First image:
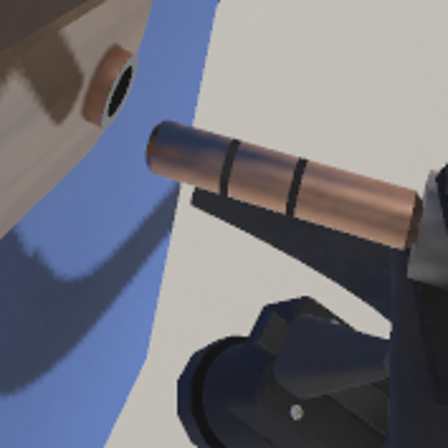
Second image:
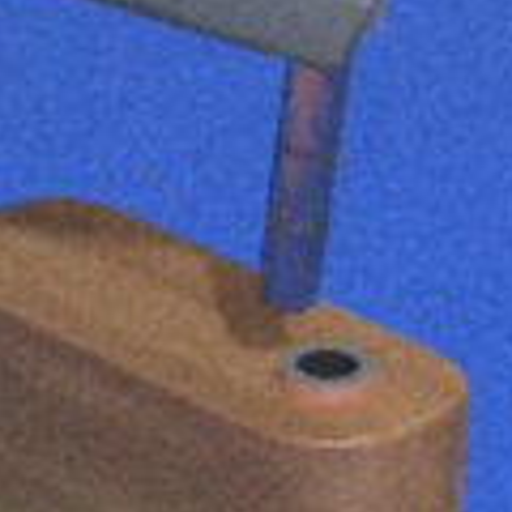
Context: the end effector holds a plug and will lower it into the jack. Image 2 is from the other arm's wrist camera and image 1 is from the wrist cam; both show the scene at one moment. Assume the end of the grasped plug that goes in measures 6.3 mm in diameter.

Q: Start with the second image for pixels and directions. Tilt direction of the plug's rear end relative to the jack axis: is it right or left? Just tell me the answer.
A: right

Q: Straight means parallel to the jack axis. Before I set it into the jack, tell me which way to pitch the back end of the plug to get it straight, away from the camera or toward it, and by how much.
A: Toward the camera by 6°

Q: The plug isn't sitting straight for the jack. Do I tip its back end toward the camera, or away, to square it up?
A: Toward

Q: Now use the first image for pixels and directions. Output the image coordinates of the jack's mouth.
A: [119, 91]

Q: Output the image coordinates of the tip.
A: [151, 144]

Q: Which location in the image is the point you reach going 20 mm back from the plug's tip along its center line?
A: [324, 194]

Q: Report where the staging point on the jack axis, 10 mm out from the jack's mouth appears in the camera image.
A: [196, 126]

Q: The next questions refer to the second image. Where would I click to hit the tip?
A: [285, 306]

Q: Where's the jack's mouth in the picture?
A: [327, 364]

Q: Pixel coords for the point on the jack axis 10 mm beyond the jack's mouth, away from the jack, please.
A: [329, 276]

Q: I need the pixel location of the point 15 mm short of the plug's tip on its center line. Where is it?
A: [304, 165]

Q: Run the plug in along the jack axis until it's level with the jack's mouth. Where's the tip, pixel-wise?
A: [284, 362]

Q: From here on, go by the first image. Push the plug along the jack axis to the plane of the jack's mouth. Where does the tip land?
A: [102, 121]
